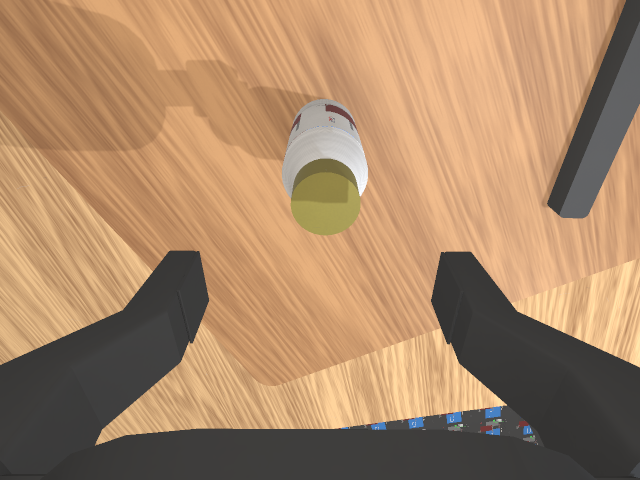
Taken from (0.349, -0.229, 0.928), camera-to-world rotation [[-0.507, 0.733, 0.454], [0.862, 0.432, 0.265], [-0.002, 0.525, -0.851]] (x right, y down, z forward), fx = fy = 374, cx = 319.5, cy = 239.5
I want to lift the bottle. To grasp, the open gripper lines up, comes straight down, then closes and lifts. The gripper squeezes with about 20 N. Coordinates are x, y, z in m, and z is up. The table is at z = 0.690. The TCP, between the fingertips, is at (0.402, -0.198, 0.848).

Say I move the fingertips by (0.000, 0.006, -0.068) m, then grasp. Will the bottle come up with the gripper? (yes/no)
yes

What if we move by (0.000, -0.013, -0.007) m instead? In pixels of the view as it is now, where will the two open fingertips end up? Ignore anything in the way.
(167, 242) and (392, 243)

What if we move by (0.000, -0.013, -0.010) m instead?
(171, 236) and (391, 237)

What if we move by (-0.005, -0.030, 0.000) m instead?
(94, 209) and (352, 210)

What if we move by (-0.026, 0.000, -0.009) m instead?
(251, 185) and (492, 186)

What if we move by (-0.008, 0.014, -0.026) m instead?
(273, 229) and (462, 229)

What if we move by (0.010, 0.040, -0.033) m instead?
(315, 285) and (476, 285)

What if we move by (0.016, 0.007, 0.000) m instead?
(206, 322) and (418, 323)

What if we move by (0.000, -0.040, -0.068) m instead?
(153, 130) and (311, 131)
